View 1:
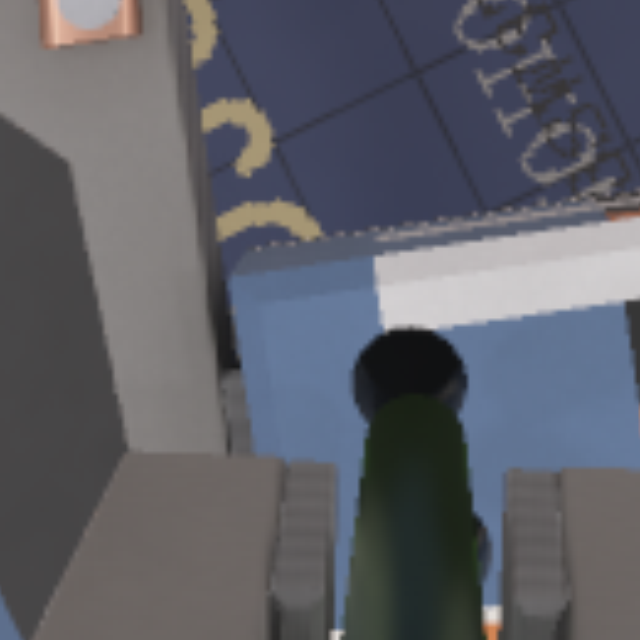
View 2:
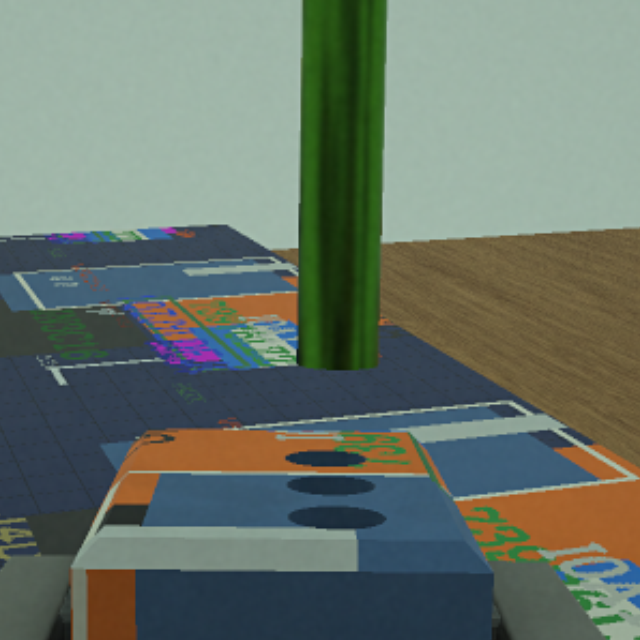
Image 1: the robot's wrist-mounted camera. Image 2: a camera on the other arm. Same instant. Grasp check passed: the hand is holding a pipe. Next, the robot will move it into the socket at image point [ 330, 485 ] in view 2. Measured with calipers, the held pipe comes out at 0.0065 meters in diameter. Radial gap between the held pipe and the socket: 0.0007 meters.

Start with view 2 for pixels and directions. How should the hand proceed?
Shift the pipe 9.1 mm away from the camera. Then guide it straight in.
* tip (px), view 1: (415, 444)
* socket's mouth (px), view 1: (434, 553)
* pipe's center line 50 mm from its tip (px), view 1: (414, 582)
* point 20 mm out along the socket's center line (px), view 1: (436, 607)
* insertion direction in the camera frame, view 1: [0.02, -0.06, 1.00]
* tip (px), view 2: (337, 364)
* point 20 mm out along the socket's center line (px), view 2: (335, 254)
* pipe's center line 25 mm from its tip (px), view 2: (344, 39)
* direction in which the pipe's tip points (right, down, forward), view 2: [-0.01, 0.98, 0.18]
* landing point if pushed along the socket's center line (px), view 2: (334, 509)
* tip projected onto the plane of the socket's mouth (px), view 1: (415, 421)

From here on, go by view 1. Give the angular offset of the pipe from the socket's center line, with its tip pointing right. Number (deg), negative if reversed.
0
